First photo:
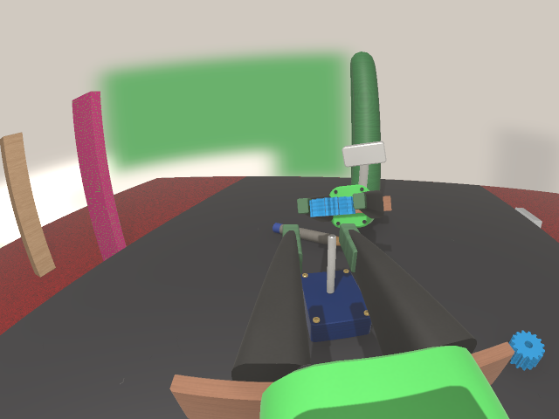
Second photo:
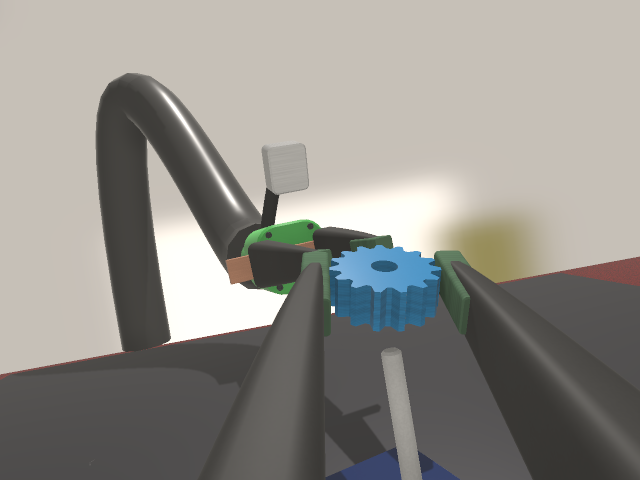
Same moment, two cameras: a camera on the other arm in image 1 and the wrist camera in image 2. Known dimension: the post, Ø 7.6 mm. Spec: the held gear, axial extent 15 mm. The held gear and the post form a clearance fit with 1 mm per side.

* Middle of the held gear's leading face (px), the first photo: [333, 215]
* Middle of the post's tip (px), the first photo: [332, 235]
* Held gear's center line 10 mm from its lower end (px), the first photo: [332, 204]
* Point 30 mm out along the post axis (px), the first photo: [332, 203]
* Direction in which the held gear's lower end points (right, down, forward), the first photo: [0.07, 1.00, -0.02]
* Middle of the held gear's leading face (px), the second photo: [382, 301]
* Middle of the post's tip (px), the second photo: [390, 350]
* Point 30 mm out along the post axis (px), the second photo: [377, 271]
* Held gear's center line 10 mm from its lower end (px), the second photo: [383, 277]
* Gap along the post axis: 18.8 mm
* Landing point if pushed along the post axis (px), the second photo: [391, 351]
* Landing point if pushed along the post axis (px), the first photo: [332, 234]
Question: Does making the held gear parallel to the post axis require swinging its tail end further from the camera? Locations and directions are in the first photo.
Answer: No
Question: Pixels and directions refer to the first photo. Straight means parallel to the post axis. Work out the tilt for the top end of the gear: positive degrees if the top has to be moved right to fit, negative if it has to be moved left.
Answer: +5°
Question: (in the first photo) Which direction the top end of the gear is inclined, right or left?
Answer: It is inclined to the left.
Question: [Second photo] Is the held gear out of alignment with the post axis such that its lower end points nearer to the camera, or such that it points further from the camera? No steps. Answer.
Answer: Further
